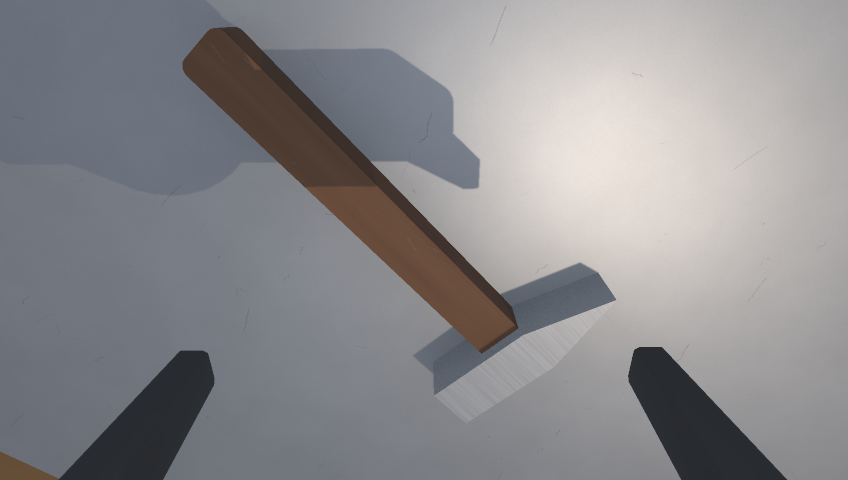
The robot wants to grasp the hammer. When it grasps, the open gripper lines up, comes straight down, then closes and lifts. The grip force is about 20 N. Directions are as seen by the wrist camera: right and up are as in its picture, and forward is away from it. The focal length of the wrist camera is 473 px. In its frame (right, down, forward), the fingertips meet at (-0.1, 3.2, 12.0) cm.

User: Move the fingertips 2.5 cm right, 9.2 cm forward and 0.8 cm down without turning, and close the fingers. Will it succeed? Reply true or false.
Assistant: true

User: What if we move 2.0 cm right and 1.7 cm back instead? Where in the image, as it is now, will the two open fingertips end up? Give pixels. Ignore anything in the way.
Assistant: (267, 387) and (755, 383)

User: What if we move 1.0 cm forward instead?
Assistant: (227, 356) and (615, 354)

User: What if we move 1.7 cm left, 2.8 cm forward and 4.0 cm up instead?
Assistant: (197, 216) and (536, 213)

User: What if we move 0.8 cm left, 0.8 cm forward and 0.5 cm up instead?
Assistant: (196, 339) and (589, 336)

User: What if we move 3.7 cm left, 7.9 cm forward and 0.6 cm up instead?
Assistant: (206, 302) and (459, 300)

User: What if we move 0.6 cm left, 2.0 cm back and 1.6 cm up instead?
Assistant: (137, 315) and (642, 311)
